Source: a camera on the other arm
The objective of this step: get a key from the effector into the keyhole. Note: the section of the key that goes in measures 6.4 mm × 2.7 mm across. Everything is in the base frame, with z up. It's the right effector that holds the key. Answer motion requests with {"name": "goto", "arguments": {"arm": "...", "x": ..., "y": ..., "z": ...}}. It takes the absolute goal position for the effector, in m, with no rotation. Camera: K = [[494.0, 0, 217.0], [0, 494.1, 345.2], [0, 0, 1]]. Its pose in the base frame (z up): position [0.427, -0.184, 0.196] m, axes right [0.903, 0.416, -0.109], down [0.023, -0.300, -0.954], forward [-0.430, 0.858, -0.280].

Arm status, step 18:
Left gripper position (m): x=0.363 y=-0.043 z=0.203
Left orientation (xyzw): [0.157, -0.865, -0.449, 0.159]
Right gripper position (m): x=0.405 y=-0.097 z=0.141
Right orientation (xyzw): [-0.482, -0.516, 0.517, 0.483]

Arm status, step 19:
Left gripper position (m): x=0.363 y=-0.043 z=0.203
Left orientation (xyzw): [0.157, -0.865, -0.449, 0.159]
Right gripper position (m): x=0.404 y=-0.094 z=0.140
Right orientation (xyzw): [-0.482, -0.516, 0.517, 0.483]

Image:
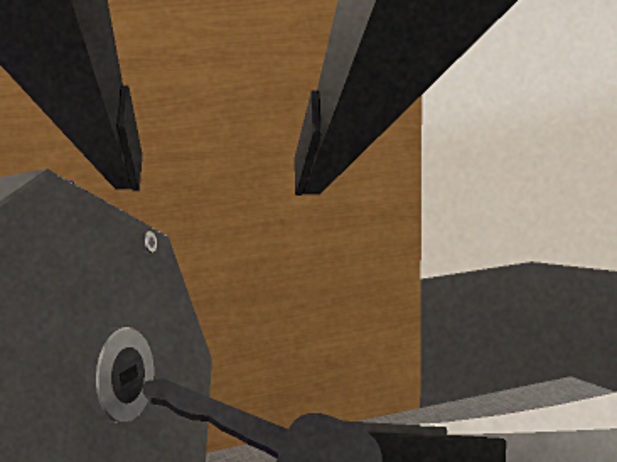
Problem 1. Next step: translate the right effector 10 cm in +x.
{"name": "goto", "arguments": {"arm": "right", "x": 0.504, "y": -0.094, "z": 0.140}}
